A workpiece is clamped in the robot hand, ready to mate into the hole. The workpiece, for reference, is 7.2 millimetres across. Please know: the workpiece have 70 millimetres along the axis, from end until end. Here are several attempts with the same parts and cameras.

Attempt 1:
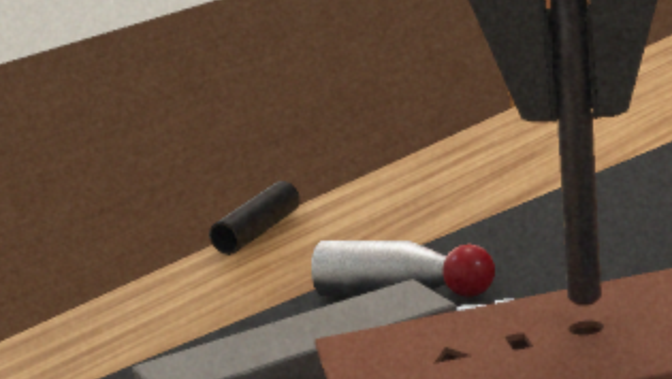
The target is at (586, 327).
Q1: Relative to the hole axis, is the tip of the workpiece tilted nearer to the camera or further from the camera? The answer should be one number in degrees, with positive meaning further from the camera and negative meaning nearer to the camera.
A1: -2
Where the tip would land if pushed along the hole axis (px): (586, 321)

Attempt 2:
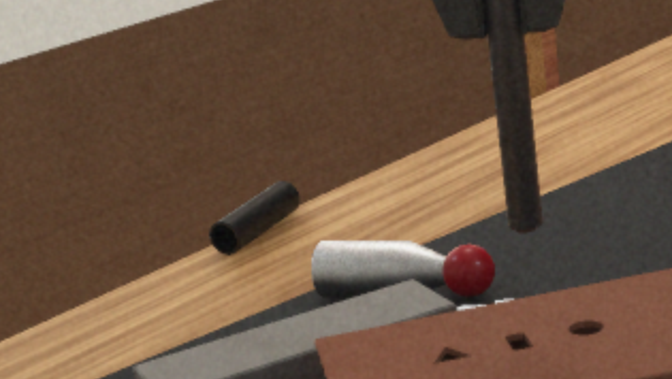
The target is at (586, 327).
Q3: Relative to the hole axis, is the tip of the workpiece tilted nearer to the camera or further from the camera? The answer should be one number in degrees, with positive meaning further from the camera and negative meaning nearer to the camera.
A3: 0
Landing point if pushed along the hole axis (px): (536, 332)

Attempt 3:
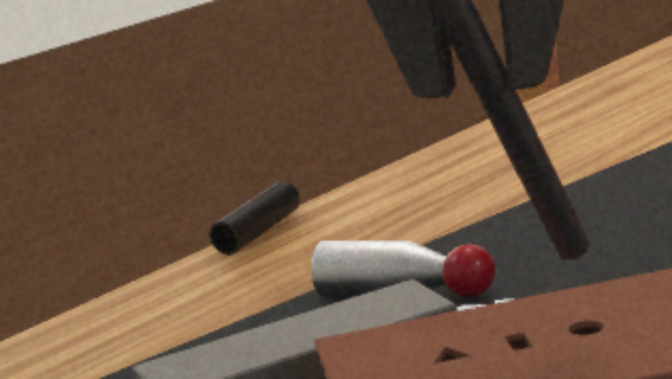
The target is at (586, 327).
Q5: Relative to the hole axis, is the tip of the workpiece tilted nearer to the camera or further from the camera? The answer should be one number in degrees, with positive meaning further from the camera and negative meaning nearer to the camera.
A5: 12
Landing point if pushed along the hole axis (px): (582, 330)

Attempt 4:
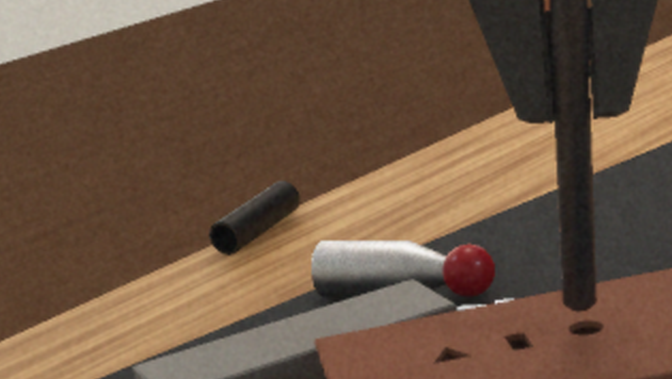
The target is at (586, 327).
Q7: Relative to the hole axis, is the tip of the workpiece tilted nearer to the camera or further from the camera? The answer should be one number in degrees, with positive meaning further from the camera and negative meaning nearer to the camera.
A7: 2
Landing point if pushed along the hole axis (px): (582, 332)

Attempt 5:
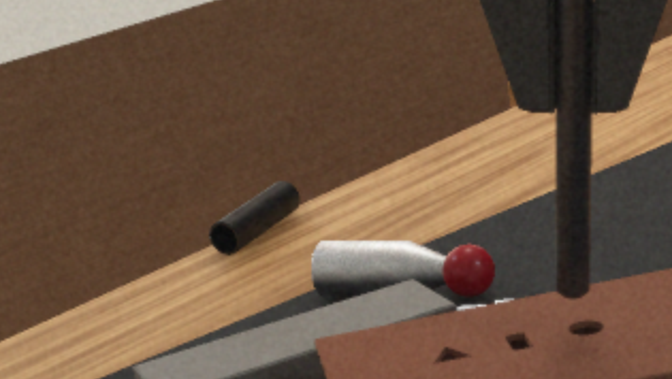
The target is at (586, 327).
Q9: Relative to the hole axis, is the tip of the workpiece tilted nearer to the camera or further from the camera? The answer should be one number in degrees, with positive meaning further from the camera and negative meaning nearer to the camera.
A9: 3
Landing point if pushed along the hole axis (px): (575, 329)

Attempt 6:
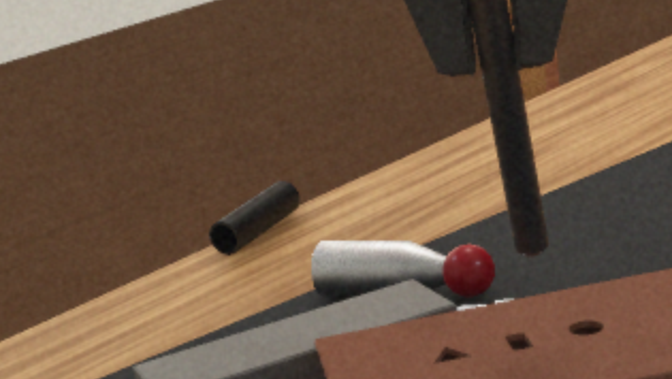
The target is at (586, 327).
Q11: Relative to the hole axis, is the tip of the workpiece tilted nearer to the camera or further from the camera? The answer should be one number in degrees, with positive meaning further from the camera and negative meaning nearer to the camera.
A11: 9
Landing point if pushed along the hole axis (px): (540, 331)

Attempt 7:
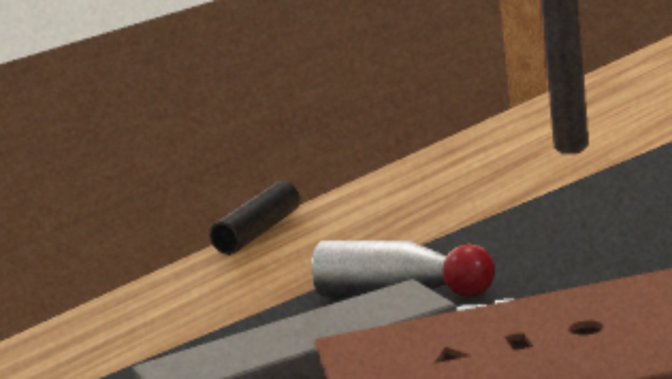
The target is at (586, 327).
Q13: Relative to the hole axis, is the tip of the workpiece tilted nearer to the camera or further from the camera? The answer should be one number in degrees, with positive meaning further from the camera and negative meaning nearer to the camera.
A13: 0
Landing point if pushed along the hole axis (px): (586, 327)

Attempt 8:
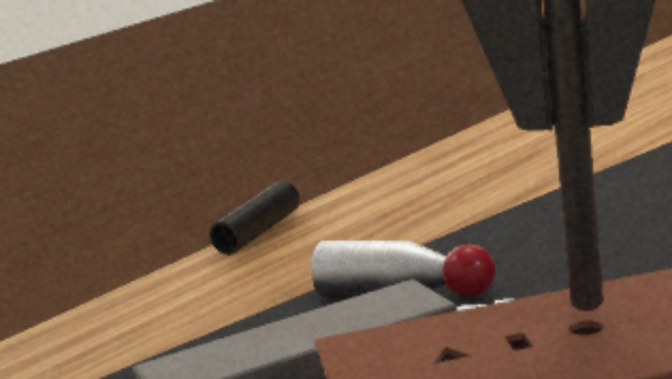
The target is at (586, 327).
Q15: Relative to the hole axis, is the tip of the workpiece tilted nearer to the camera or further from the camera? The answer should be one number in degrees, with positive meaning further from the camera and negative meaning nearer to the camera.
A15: 0
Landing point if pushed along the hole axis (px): (588, 318)
